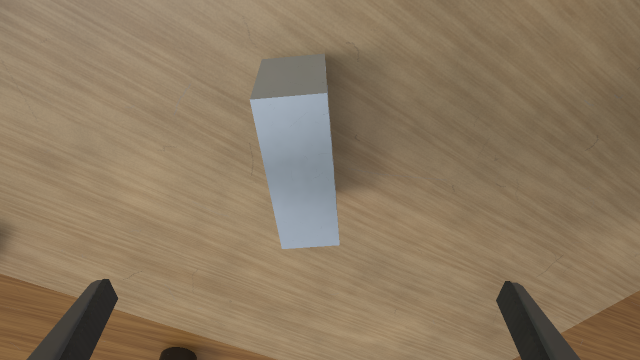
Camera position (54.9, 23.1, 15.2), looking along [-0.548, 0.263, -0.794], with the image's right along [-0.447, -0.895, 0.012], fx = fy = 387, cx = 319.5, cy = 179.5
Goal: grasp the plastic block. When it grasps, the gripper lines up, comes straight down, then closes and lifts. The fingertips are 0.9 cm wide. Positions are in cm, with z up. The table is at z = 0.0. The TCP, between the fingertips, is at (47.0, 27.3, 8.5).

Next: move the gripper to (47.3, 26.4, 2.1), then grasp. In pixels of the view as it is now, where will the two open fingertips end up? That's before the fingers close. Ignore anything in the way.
(192, 142) and (460, 146)

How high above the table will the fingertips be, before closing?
2.1 cm

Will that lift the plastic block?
Yes
